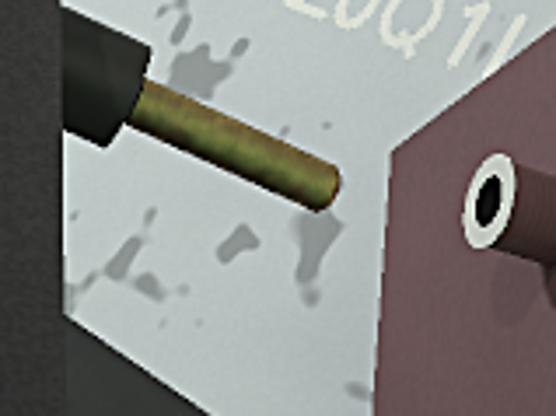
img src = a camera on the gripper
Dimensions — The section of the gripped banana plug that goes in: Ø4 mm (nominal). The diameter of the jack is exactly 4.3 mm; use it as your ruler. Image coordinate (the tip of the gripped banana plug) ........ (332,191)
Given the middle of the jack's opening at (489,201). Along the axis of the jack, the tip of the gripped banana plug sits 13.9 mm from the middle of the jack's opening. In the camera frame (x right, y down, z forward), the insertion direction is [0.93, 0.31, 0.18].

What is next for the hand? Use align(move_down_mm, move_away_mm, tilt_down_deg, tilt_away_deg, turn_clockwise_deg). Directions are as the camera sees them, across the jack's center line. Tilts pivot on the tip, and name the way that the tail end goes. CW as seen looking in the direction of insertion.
align(-3.0, 1.7, 7, -3, 0)
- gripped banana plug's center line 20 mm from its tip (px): (103,86)
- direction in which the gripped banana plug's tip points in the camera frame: [0.90, 0.43, 0.11]
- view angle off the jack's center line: 63.1°
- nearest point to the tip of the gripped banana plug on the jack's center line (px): (335,152)
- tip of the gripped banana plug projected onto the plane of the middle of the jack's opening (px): (488,240)
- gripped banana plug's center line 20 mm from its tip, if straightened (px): (94,118)
